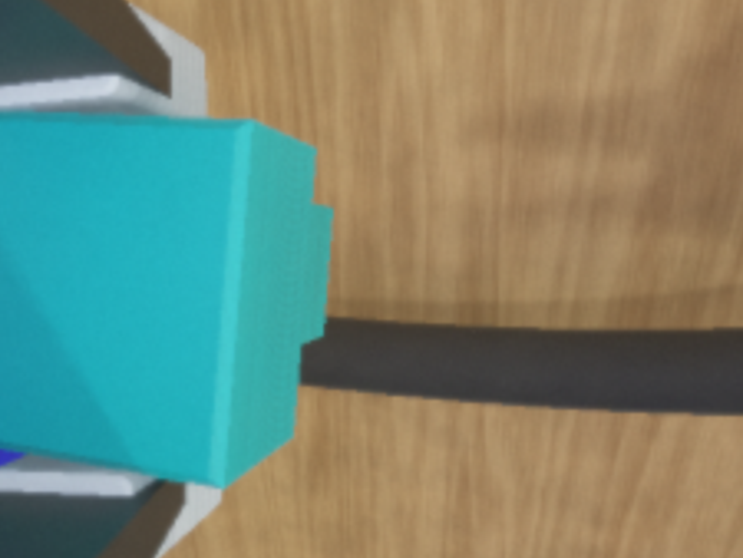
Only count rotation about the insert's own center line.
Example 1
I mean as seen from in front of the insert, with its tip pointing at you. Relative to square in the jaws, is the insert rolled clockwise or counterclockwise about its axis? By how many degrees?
counterclockwise, 7°
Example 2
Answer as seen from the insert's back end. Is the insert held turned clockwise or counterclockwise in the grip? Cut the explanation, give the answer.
clockwise
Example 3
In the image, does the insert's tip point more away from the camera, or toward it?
away
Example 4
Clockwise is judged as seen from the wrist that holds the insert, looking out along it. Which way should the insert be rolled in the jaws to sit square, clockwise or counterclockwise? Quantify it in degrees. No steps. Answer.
counterclockwise, 7°
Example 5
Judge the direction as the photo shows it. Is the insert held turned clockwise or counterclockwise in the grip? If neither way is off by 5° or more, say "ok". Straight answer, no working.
clockwise
